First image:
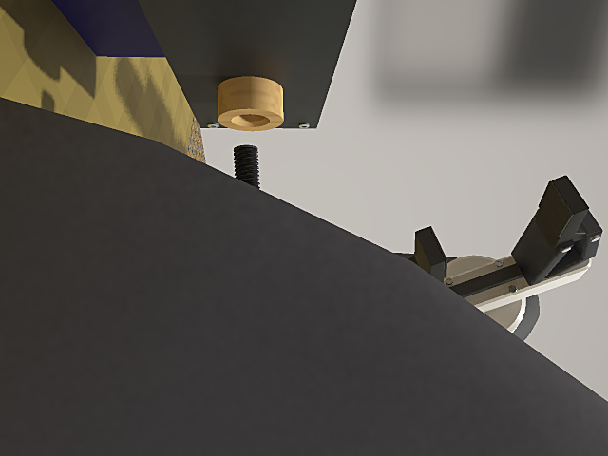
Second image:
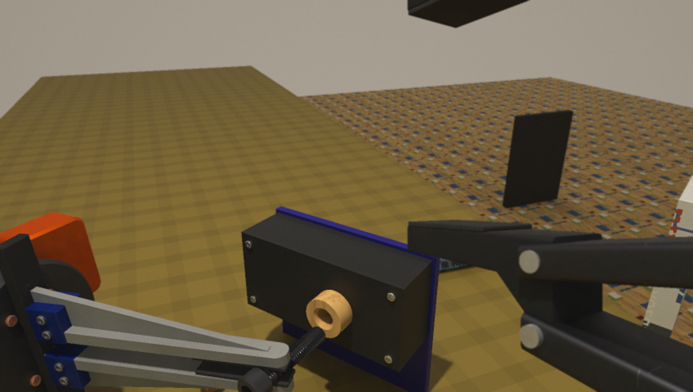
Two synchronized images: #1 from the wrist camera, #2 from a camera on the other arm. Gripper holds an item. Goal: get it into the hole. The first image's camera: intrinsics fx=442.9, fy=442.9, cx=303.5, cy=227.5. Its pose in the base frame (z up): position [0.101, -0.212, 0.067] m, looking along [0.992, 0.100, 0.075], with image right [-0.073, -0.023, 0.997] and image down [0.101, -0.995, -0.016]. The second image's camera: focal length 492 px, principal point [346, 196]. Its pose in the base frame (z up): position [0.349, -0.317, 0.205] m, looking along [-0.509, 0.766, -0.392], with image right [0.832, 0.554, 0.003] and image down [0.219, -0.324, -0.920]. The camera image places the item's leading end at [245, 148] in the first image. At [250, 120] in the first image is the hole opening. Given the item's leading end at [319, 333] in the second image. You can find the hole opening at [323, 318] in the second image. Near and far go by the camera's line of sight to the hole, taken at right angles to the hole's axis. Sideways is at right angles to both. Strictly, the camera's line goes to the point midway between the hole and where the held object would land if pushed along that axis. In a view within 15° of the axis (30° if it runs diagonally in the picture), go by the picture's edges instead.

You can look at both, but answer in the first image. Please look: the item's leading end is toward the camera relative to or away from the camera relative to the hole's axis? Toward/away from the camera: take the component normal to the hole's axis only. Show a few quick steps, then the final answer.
The first image: leading end at [245, 148], hole at [250, 120]
The second image: leading end at [319, 333], hole at [323, 318]
Let g be the gap along the axis, d the offset away from the first image's camera, and s the offset to the right in the first image
s ≈ -1.6 mm
In the first image it looks 8.4 mm out along the axis: 0.94 g + 0.33 d = 8.4
In the second image it looks 3.8 mm across the axis (down is positive): 0.81 d - 0.58 s = 3.8
Solving: g = 7.7 mm, d = 3.5 mm
Final answer: Away
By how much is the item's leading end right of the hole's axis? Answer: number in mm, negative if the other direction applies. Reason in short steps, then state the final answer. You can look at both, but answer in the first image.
Leading end at [245, 148], hole at [250, 120]
Gap along the axis ≈ 7.7 mm
Pushed straight in, it lands at [245, 124]
Its miss has a component of 5.3 px left
Scale that way ≈ 3.22 px/mm
Offset = 5.3 / 3.22 = 1.6 mm
Final answer: -1.6
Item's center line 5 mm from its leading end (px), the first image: [246, 163]
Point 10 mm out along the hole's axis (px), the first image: [251, 152]
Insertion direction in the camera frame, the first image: [-0.02, -0.99, 0.10]
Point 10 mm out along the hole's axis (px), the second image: [310, 330]
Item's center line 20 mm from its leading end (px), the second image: [290, 357]
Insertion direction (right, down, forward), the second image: [0.55, -0.32, 0.77]
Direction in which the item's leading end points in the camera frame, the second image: [0.56, -0.29, 0.78]
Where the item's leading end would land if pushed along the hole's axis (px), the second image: [329, 324]
